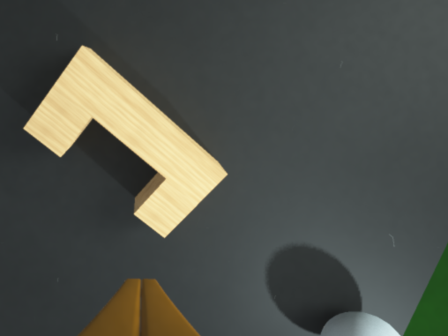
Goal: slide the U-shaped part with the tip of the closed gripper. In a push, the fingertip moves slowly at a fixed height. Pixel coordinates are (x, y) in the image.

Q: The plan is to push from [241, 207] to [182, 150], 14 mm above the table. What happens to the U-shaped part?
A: It slides, and turns counterclockwise by about 10° (seen from above).
